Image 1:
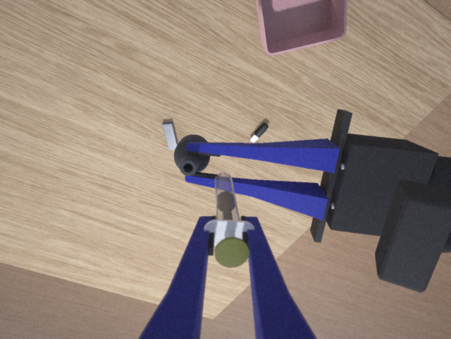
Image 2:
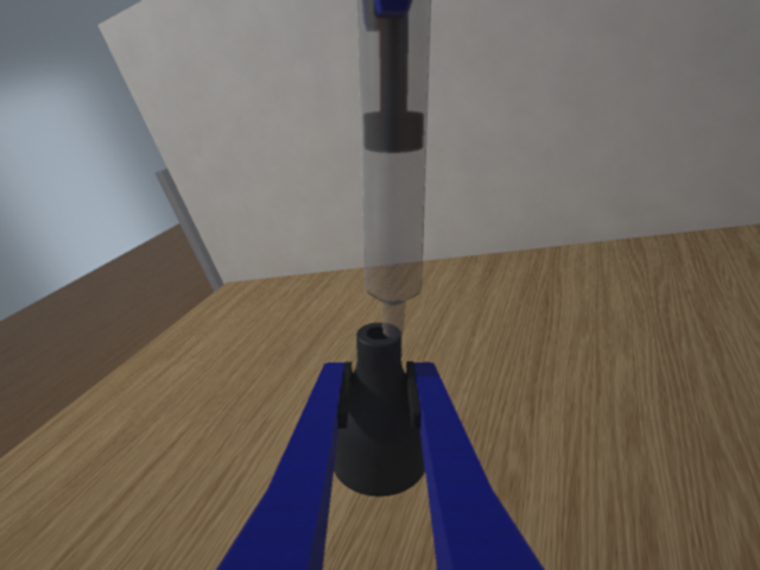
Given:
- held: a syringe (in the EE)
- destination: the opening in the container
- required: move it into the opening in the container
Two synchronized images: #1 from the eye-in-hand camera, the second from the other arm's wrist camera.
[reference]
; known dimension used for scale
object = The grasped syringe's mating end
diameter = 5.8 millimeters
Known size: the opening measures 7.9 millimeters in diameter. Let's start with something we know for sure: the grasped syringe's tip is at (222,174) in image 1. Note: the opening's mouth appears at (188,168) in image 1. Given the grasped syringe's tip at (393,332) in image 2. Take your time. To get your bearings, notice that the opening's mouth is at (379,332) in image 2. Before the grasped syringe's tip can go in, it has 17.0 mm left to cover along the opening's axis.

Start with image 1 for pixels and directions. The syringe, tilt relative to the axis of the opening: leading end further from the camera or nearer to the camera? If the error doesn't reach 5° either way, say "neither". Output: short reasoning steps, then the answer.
Leading end at (222,174)
50 mm back along its center line: (226,205)
If it were straight, that would be at (223,204)
The difference has a component of 0.6 px further from the camera
At about 1.53 px/mm, that's 0.6 / 1.53 = 0.4 mm
Its tail end leans asin(0.4 / 50) = 0° that way
So: neither

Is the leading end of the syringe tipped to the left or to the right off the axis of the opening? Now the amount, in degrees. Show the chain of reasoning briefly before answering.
Leading end at (222,174)
50 mm back along its center line: (226,205)
If it were straight, that would be at (223,204)
The difference has a component of 3.0 px to the right
At about 1.69 px/mm, that's 3.0 / 1.69 = 1.8 mm
Its tail end leans asin(1.8 / 50) = 2° that way, so its leading end points to the left
So: Left, 2°

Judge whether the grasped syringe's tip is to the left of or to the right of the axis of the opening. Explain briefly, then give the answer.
Leading end at (222,174), opening at (188,168)
Gap along the axis ≈ 17.0 mm
Pushed straight in, it lands at (222,167)
Its miss has a component of 33.9 px to the right
Scale that way ≈ 1.23 px/mm
Offset = 33.9 / 1.23 = 27.6 mm
So: Right

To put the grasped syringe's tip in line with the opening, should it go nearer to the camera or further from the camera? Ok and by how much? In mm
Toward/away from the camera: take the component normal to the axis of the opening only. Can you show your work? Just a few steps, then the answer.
Image 1: leading end at (222,174), opening at (188,168)
Image 2: leading end at (393,332), opening at (379,332)
Let g be the gap along the axis, d the offset away from image 1's camera, and s the offset to the right in image 1
s ≈ 27.6 mm
In image 1 it looks -3.6 mm out along the axis: 0.35 g + 0.92 d - 0.16 s = -3.6
In image 2 it looks 0.2 mm out along the axis: 0.86 g + 0.04 d - 0.51 s = 0.2
Solving: g = 16.9 mm, d = -5.5 mm
So: Further, 5.5 mm
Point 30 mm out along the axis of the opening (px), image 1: (183,182)
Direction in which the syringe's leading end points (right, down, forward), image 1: [-0.05, -0.35, 0.94]
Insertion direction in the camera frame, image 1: [-0.02, -0.34, 0.94]
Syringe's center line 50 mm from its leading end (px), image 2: (393,105)
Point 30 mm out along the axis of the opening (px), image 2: (378,239)
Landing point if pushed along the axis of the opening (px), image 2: (392,390)

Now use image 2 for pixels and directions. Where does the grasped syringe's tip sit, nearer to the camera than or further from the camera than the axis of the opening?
Nearer

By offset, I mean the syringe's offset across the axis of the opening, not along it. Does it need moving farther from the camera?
Yes.
